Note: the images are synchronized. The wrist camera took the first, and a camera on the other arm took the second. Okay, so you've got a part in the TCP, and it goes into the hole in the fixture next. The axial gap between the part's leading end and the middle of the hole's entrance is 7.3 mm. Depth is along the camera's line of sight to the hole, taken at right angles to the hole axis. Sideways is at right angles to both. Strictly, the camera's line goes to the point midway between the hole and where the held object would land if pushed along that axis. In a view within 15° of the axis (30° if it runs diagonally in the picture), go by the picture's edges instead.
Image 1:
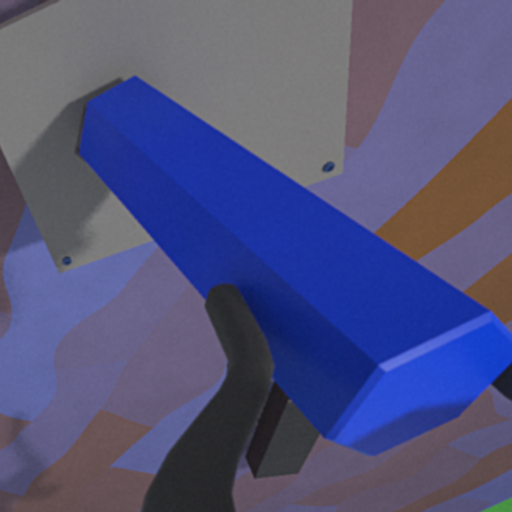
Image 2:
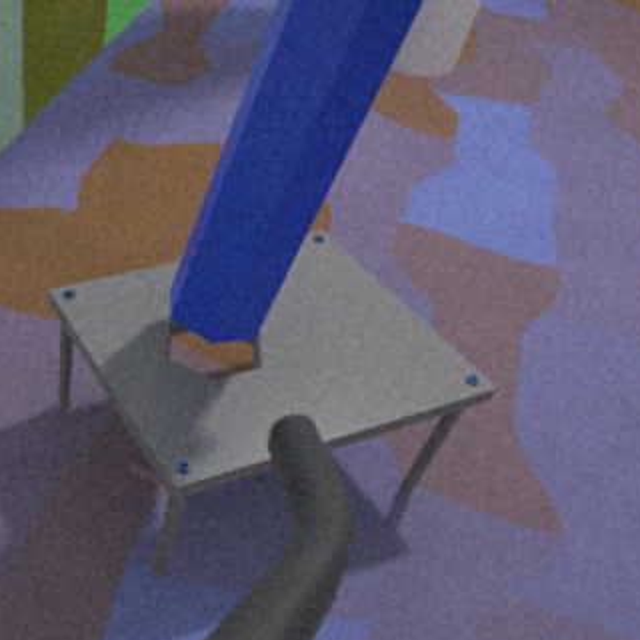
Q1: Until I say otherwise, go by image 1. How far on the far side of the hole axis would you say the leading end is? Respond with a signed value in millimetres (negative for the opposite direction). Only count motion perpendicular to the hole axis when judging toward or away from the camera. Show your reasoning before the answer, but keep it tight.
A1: Image 1: leading end at [122, 128], hole at [122, 133]
Image 2: leading end at [210, 316], hole at [214, 344]
Let g be the gap along the axis, d the offset away from image 1's camera, and s the offset to the right in image 1
s ≈ 0.9 mm
In image 1 it looks -1.5 mm out along the axis: 0.47 g + 0.88 d = -1.5
In image 2 it looks 8.5 mm out along the axis: 0.78 g - 0.42 d + 0.46 s = 8.5
Solving: g = 7.3 mm, d = -5.6 mm
Answer: -5.6
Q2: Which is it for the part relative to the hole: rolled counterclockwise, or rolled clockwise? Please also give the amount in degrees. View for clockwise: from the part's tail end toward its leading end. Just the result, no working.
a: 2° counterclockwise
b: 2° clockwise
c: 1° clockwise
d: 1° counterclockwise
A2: a
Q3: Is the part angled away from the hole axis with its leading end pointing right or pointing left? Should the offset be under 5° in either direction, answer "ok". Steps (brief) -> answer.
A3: Leading end at [122, 128]
50 mm back along its center line: [197, 194]
If it were straight, that would be at [161, 208]
The difference has a component of 39.2 px right
At about 4.04 px/mm, that's 39.2 / 4.04 = 9.7 mm
Its tail end leans asin(9.7 / 50) = 11° that way, so its leading end points left
Answer: Left
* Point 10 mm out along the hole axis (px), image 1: [128, 146]
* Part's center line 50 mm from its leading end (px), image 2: [274, 170]
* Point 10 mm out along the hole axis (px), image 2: [220, 320]
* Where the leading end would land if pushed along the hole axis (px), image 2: [206, 334]
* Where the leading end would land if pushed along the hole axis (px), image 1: [118, 118]
